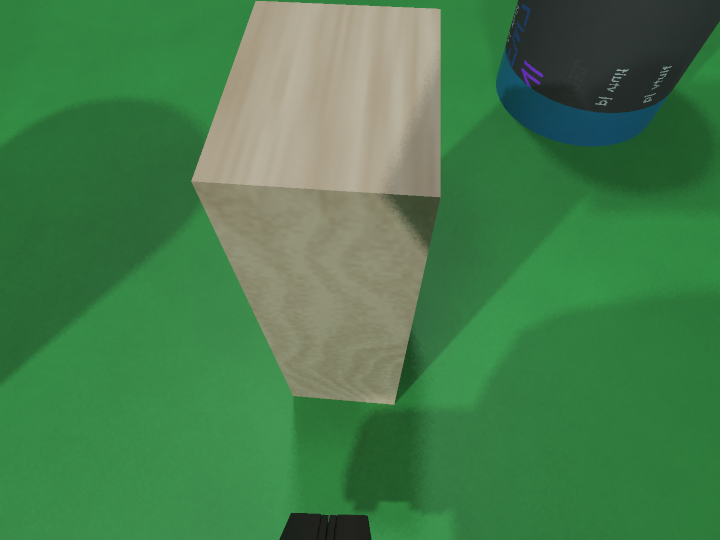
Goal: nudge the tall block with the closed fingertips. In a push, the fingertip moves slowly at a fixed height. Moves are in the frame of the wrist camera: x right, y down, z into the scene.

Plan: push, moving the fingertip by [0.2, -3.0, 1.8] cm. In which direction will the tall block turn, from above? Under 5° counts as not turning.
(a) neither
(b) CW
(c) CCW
a

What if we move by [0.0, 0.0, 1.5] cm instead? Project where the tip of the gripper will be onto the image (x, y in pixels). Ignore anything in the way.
[333, 500]

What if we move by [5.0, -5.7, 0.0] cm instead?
[585, 242]
